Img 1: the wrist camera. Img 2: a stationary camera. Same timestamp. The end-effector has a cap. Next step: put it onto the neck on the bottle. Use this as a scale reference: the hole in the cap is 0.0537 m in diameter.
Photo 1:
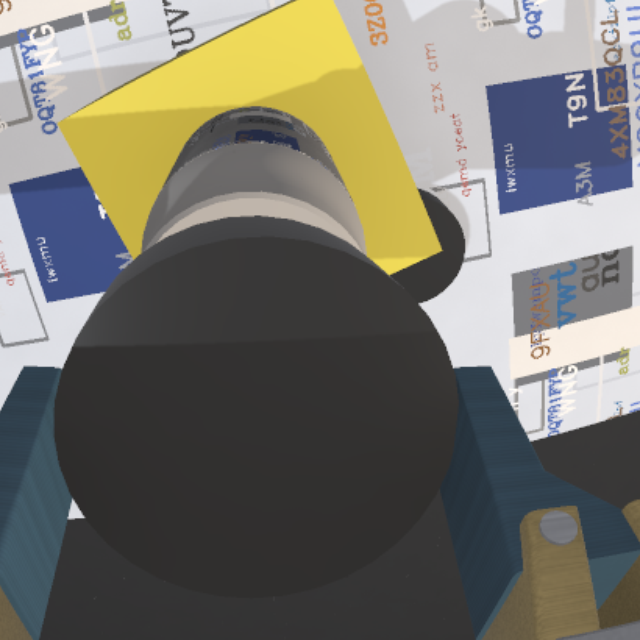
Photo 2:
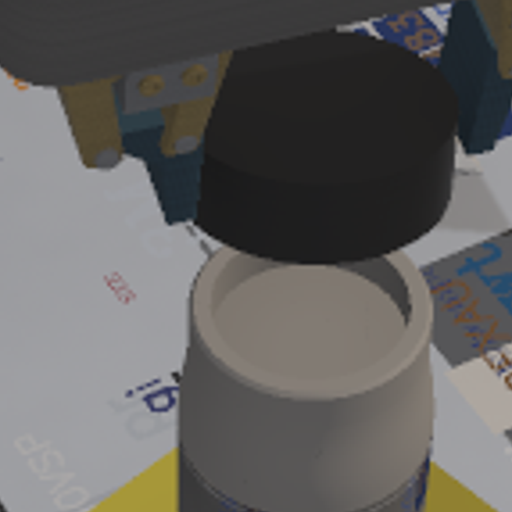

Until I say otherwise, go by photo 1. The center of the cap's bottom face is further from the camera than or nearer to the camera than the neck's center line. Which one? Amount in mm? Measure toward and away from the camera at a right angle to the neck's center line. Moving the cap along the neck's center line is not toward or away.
2.4 mm nearer
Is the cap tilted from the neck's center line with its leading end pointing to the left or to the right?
Left
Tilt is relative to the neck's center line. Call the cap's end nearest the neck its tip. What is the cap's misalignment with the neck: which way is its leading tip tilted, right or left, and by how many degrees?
Left, 4 degrees
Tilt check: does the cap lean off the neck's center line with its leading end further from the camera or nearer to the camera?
Further
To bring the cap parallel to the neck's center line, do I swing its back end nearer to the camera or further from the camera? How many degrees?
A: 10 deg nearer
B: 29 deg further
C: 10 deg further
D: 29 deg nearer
C
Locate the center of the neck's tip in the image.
[252, 313]
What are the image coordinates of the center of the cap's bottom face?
[251, 388]
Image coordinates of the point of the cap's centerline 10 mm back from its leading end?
[255, 414]
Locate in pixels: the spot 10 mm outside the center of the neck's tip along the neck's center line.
[252, 335]
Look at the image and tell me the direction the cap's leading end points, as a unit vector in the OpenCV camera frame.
[-0.07, -0.16, 0.98]
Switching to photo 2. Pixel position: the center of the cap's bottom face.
[311, 183]
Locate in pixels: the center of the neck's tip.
[310, 303]
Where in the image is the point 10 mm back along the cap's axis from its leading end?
[314, 141]
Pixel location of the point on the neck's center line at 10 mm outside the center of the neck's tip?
[312, 270]
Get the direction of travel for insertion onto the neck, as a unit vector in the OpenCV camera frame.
[0.00, 0.59, 0.81]
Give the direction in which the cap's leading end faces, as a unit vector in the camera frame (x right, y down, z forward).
[-0.01, 0.72, 0.69]
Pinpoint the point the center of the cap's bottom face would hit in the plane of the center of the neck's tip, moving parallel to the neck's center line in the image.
[306, 295]
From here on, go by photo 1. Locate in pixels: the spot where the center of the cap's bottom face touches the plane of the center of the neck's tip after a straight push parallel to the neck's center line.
[253, 302]
